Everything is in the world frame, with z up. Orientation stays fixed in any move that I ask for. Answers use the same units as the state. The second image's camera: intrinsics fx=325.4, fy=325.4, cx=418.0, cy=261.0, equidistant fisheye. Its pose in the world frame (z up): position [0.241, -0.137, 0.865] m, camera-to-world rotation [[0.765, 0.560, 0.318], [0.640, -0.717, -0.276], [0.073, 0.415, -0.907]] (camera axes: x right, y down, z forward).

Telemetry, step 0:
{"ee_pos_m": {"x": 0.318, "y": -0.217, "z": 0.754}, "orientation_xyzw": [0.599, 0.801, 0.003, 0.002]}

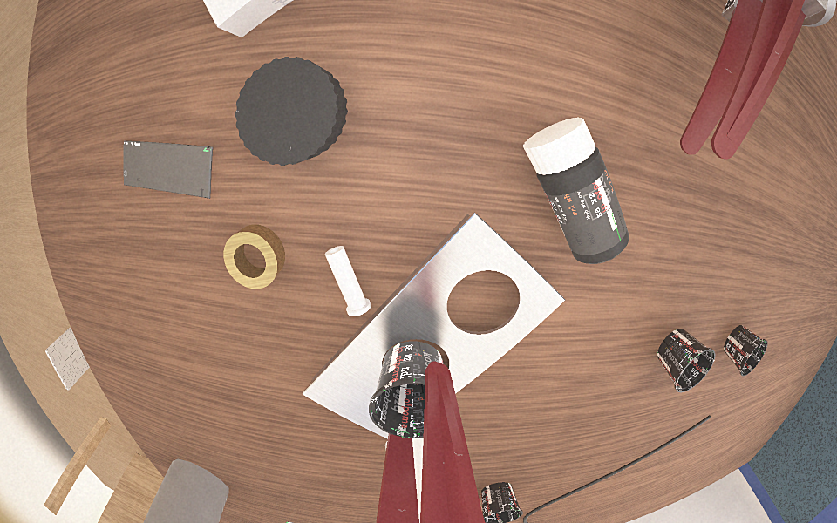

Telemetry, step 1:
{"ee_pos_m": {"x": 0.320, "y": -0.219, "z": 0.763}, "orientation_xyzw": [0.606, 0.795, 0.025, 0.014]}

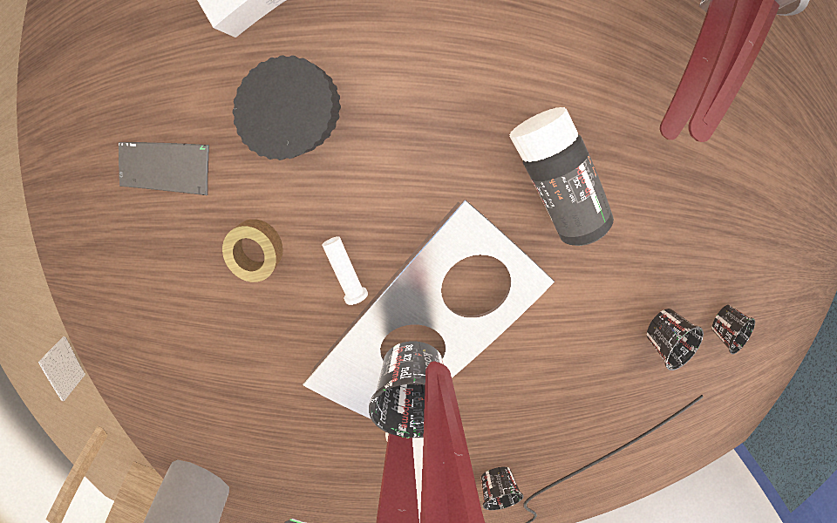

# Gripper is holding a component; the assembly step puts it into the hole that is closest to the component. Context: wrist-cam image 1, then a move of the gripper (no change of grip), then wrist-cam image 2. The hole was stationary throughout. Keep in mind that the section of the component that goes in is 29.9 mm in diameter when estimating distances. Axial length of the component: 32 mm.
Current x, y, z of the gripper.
{"x": 0.320, "y": -0.219, "z": 0.763}

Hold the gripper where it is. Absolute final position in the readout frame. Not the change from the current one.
{"x": 0.320, "y": -0.219, "z": 0.763}

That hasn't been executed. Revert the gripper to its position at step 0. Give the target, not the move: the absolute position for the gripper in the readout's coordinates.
{"x": 0.318, "y": -0.217, "z": 0.754}
